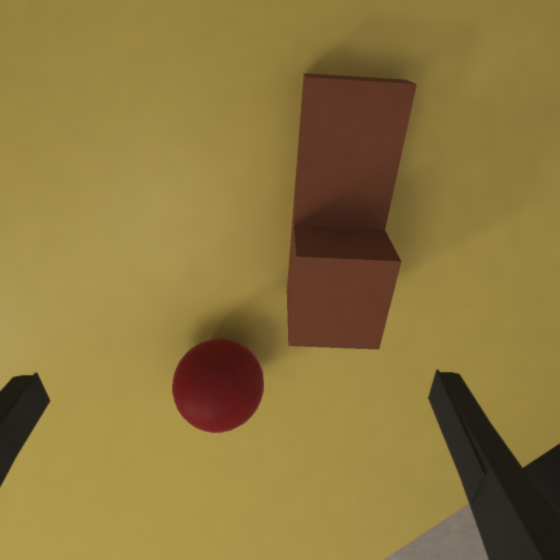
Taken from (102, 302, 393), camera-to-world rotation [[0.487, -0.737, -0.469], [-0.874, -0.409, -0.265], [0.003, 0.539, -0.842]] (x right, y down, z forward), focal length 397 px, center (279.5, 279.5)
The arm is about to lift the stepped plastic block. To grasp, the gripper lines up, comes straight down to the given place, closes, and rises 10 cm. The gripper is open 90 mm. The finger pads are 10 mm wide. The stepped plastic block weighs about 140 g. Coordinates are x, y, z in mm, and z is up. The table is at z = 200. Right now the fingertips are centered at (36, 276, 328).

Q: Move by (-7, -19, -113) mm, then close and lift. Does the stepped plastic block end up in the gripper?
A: No
